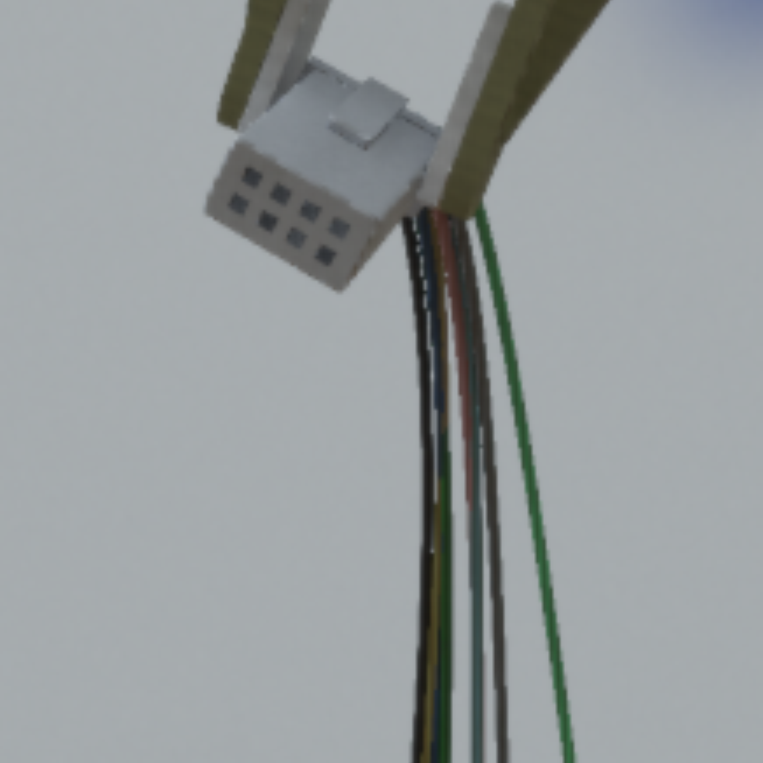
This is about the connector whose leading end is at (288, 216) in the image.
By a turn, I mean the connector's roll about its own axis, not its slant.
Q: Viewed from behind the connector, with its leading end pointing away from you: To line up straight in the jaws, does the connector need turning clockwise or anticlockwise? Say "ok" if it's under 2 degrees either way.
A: Clockwise
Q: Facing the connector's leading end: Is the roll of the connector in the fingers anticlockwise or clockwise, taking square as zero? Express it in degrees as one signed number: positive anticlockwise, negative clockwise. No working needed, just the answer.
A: -9
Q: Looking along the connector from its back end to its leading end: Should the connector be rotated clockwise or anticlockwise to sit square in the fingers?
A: Clockwise
